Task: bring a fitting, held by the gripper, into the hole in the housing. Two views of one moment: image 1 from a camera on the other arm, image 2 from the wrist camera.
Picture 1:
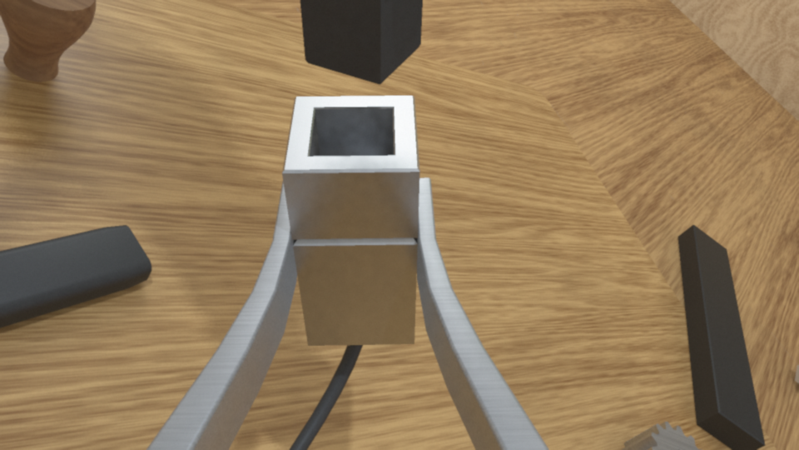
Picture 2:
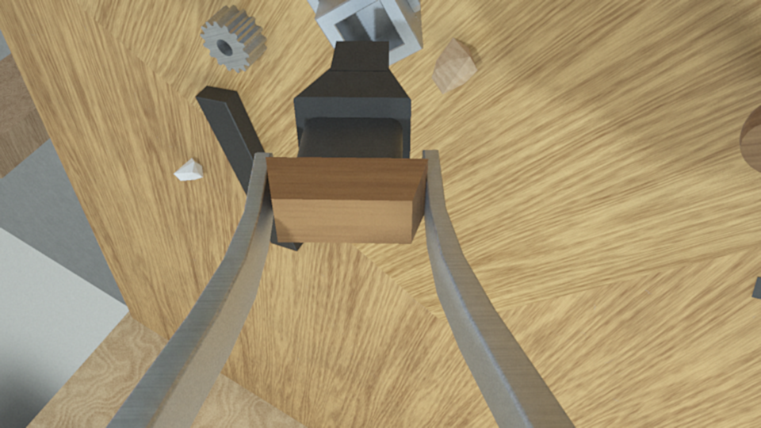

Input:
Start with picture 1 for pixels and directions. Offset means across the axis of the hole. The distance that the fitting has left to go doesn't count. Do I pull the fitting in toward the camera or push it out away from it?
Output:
Pull it in toward the camera, 2 mm.
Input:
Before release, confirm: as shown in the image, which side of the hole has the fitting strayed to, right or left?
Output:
Right
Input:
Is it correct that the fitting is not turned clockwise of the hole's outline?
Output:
No
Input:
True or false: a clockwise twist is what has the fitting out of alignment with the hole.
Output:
True
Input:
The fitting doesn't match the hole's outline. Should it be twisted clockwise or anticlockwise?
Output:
anticlockwise
